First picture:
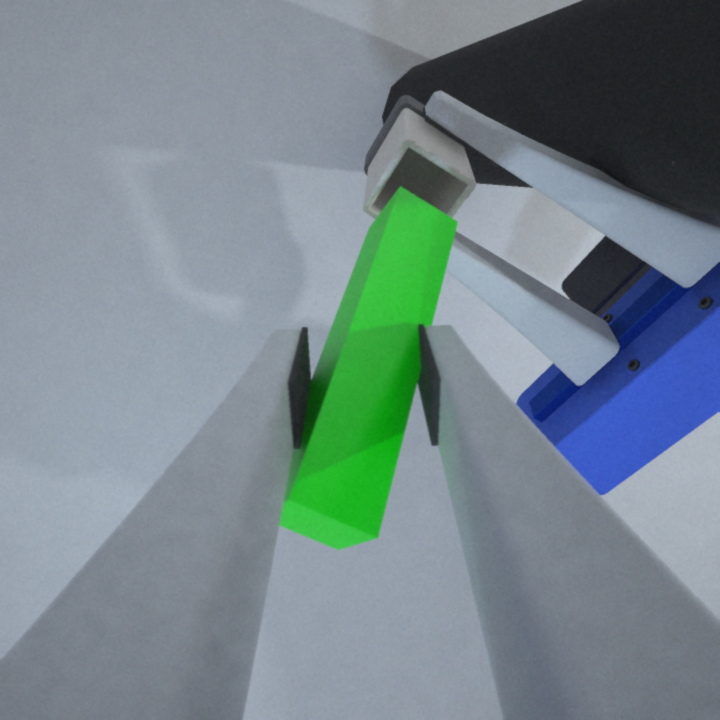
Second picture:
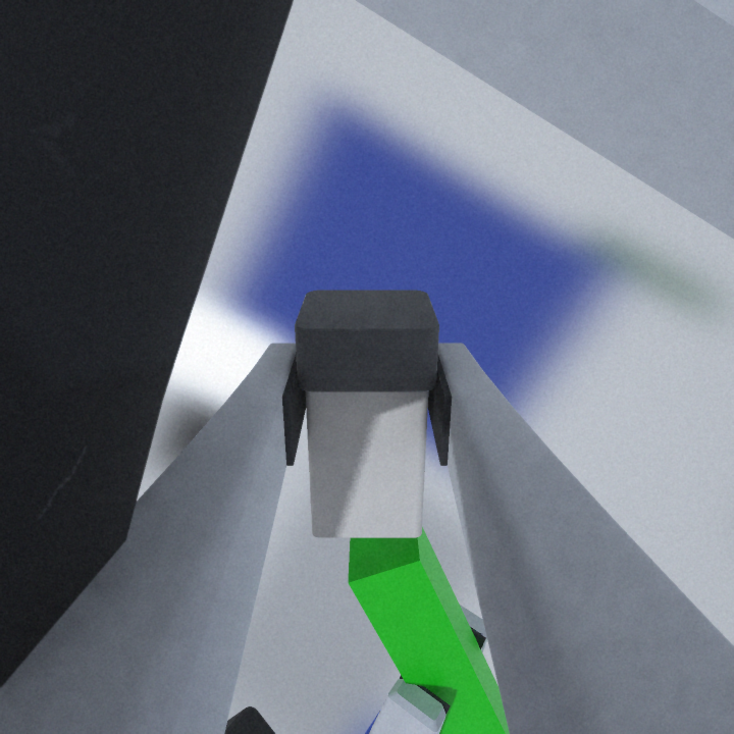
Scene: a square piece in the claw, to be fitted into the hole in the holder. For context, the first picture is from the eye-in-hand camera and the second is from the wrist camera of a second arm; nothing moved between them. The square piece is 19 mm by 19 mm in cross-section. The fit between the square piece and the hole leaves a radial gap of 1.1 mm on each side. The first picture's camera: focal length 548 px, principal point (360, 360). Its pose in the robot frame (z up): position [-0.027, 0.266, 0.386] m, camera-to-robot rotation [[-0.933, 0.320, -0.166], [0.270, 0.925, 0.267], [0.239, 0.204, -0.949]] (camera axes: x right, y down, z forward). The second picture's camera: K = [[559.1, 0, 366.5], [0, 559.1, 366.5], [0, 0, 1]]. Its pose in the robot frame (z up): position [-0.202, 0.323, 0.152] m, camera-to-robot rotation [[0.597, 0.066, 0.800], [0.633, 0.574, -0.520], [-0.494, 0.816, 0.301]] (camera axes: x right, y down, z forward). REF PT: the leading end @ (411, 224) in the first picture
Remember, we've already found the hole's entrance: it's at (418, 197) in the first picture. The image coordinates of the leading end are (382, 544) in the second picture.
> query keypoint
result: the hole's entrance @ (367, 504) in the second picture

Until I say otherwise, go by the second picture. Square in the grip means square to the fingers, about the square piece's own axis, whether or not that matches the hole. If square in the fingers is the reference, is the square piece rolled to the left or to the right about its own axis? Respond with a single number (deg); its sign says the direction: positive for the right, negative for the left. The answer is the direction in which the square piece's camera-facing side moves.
28

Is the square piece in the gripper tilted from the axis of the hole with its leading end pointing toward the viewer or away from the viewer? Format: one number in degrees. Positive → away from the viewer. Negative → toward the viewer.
-2

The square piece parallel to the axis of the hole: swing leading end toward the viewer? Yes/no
no

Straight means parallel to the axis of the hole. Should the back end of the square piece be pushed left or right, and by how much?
Left, 23°

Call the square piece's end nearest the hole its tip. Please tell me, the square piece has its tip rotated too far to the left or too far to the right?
Too far to the left.
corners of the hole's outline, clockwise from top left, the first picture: (408, 147), (468, 185), (427, 242), (370, 208)
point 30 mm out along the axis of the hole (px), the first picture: (422, 239)
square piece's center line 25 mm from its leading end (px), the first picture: (391, 288)
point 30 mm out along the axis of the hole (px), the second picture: (367, 595)
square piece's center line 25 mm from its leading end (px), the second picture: (416, 609)
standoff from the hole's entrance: 12.6 mm
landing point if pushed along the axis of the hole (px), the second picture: (383, 504)
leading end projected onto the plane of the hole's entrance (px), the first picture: (411, 208)

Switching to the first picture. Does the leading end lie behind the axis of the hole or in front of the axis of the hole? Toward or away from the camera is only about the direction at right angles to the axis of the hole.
behind

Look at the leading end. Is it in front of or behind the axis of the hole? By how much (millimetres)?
behind, 3.3 mm
